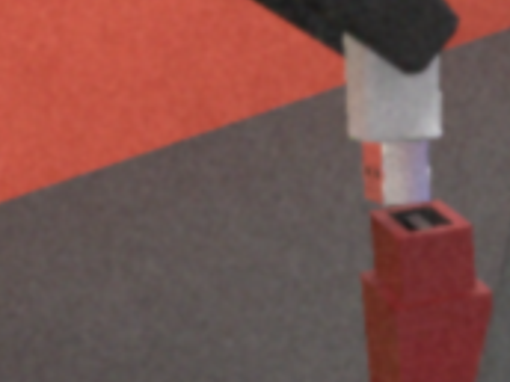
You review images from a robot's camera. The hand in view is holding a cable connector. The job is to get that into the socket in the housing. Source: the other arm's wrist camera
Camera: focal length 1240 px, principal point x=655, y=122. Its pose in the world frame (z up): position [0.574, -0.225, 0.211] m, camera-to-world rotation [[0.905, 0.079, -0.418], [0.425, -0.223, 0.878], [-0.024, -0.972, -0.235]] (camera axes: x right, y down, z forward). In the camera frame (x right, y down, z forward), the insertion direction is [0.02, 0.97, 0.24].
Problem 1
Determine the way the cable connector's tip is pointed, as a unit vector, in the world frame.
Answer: [0.07, -0.15, -0.99]
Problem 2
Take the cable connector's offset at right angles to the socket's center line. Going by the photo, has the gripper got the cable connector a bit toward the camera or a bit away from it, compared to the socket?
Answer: A bit toward the camera, 3 mm.
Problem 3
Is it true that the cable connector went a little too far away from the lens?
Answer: No
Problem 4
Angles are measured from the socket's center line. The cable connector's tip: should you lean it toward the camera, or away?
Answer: away
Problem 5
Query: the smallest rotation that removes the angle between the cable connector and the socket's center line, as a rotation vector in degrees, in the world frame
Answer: [8, 4, 0]
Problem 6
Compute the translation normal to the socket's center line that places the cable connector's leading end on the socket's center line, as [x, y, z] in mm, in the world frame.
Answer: [1.1, 4.3, 0.0]
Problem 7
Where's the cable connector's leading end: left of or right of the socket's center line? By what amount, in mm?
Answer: 3 mm left
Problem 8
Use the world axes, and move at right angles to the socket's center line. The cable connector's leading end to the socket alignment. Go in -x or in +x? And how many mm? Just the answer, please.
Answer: 1 mm +x
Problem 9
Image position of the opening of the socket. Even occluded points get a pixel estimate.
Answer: x=419, y=218
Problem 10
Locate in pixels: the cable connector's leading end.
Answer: x=397, y=200
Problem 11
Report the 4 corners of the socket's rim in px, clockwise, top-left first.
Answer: x=385, y=212, x=431, y=204, x=455, y=224, x=408, y=232
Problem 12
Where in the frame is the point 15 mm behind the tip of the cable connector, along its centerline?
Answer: x=393, y=109
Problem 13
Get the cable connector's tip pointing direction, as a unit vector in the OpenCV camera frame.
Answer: [0.03, 1.00, 0.07]
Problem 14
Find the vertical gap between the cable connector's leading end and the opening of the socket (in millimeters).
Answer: 4
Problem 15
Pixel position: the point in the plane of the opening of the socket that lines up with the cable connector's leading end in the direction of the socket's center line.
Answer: x=399, y=225
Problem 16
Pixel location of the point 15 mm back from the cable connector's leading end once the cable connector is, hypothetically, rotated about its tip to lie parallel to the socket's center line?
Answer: x=390, y=111
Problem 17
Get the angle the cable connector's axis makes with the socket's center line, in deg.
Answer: 9
